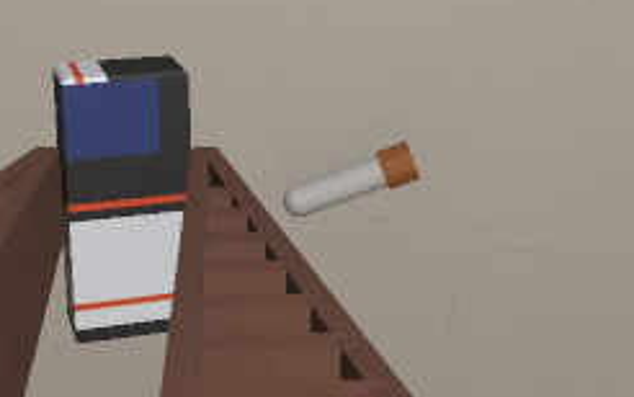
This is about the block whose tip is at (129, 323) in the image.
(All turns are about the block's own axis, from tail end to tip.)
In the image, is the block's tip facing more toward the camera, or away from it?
Away
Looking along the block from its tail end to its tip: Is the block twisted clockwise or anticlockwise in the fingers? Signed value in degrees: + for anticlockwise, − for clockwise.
15
